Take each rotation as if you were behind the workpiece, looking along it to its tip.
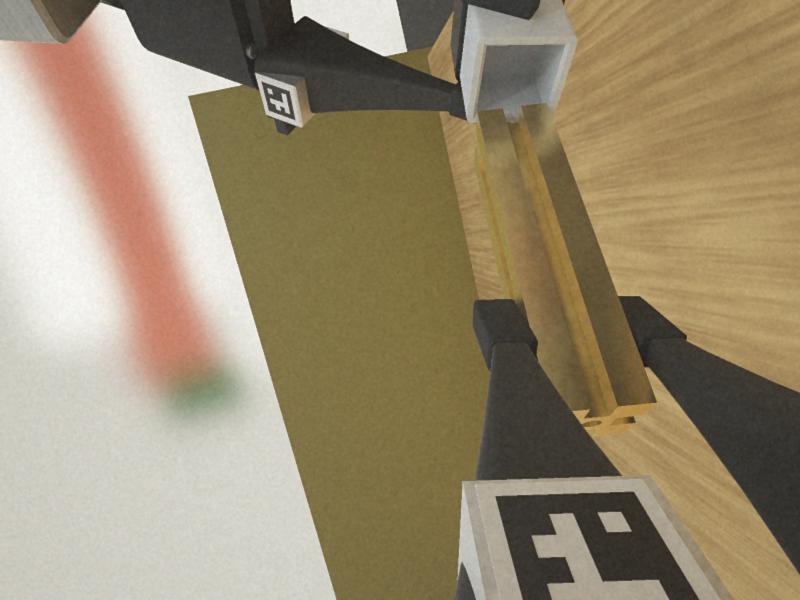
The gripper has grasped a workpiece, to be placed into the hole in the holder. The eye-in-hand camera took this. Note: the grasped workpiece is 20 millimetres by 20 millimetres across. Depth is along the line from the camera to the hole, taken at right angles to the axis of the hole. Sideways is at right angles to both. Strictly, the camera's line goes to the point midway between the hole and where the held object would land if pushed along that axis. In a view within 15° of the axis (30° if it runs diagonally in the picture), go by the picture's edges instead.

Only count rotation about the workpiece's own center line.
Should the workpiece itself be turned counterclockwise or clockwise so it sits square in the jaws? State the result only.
clockwise
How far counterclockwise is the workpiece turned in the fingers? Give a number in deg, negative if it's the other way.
5
